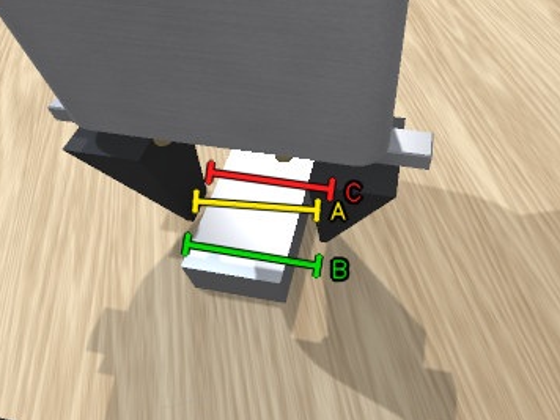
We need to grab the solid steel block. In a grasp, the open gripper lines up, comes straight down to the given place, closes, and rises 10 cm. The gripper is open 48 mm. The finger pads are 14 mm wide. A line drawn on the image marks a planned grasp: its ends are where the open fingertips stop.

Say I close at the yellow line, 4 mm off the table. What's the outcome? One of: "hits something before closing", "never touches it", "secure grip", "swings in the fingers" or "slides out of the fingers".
secure grip
